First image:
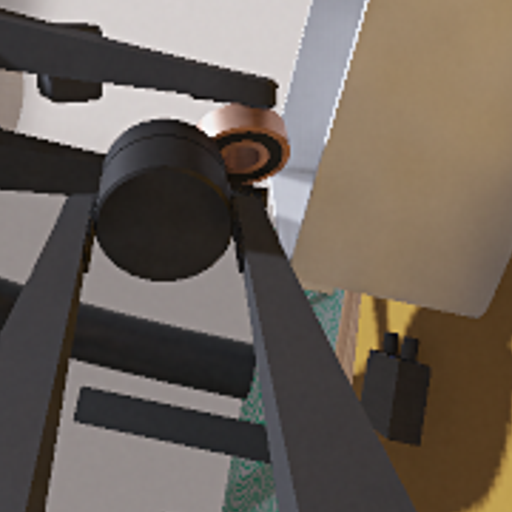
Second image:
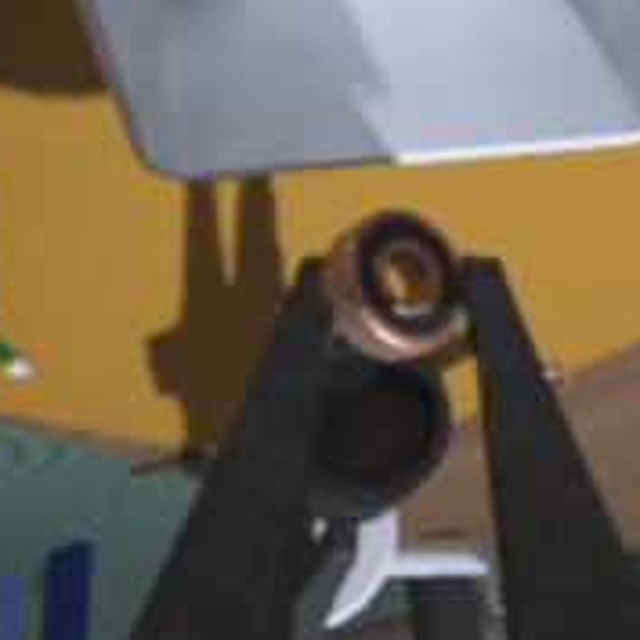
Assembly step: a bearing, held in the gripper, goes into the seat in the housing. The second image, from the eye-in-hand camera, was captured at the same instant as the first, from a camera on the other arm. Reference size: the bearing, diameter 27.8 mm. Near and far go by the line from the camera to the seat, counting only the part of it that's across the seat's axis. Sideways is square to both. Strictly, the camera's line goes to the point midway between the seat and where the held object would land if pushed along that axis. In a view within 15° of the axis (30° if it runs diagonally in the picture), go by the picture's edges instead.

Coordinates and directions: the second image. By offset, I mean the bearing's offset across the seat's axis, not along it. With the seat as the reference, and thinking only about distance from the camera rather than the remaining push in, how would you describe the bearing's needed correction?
Closer to the camera
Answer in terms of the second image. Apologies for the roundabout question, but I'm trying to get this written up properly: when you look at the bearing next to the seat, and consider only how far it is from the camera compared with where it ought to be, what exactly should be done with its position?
Move it closer to the camera
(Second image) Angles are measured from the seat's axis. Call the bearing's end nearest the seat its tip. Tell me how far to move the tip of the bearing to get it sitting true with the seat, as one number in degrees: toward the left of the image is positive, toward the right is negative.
-22.7°
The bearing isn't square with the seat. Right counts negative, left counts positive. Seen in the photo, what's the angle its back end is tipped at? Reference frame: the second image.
-22.7°
